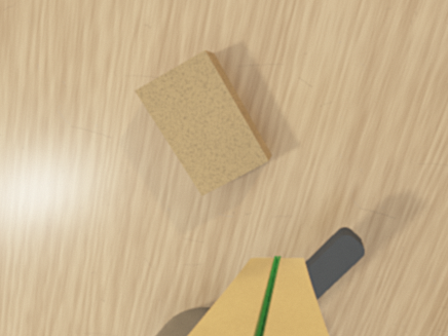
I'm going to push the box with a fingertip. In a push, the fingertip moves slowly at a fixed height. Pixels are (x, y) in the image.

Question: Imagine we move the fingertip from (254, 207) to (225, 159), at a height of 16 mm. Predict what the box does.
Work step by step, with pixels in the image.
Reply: In the image, it goes mostly up.
The center of mass is at (208, 125).
The push's line passes through the center of mass.
Pushing up, through the center of mass, slides it with almost no turn.
Answer: It slides along with almost no turn.
